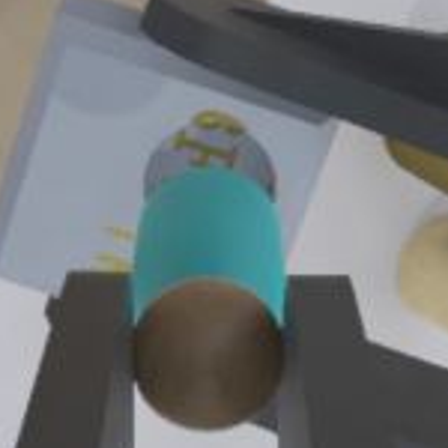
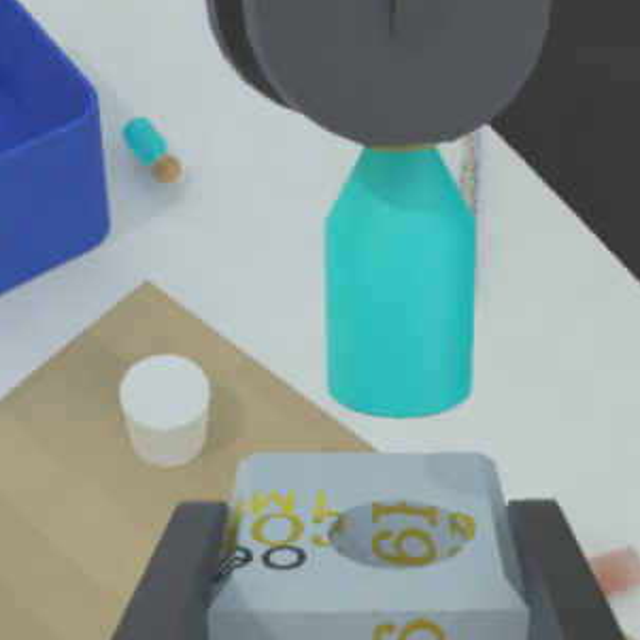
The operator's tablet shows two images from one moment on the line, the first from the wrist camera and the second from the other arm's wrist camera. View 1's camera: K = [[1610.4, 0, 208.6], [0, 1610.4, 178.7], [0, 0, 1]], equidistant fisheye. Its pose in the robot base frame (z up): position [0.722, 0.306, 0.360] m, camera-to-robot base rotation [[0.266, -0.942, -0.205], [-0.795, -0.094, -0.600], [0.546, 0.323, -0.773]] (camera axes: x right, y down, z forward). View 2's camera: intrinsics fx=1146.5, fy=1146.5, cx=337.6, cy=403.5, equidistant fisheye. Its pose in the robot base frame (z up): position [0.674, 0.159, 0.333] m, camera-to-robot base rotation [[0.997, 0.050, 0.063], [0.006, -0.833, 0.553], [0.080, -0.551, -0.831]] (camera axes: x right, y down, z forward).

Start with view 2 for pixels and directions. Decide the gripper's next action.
It's lined up and straight, so slide it straight in.
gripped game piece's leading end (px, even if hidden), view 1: x=209, y=234
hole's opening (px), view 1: x=209, y=186
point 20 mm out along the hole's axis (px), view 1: x=208, y=254
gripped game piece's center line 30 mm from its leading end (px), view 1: x=207, y=367
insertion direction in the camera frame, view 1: [0.01, -0.30, 0.95]
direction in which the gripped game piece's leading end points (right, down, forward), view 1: [0.00, -0.30, 0.95]
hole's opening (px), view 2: x=397, y=533
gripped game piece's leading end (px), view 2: x=399, y=391
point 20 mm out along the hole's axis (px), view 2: x=398, y=336
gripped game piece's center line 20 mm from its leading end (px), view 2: x=400, y=174
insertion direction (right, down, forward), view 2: [0.02, 0.92, 0.39]
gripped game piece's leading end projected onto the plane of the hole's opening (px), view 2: x=398, y=532
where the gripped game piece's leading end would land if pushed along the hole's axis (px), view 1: x=209, y=185
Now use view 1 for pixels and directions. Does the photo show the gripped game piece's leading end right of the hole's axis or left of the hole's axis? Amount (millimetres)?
0.0 mm
